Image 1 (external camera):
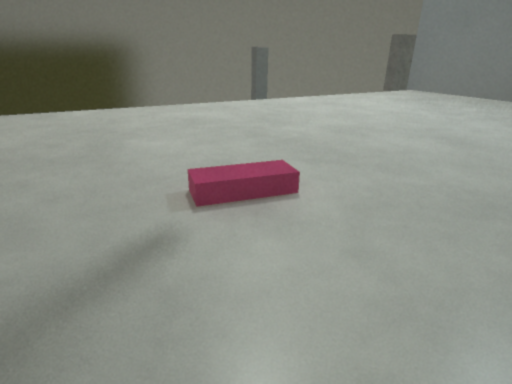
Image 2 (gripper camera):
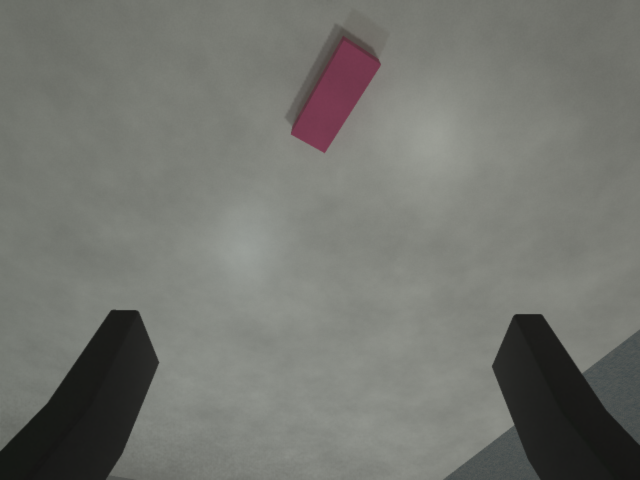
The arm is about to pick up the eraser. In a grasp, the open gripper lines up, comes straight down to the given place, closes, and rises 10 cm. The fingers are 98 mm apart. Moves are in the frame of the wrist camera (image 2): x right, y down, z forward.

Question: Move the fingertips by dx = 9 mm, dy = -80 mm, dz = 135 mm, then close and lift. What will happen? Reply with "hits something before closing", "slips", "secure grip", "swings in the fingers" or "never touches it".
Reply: slips

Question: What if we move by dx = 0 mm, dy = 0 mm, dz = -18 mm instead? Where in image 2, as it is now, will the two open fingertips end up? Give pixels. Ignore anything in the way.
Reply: (117, 357) and (536, 362)

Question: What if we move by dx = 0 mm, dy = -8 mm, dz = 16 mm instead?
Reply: (171, 301) and (478, 304)

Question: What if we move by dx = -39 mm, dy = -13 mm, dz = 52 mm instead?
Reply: (109, 275) and (348, 277)

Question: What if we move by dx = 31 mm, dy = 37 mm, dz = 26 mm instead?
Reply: (271, 427) and (557, 431)

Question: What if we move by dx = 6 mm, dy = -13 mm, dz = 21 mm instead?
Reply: (196, 284) and (491, 287)

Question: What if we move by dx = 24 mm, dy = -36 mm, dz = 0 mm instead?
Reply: (235, 209) and (588, 212)
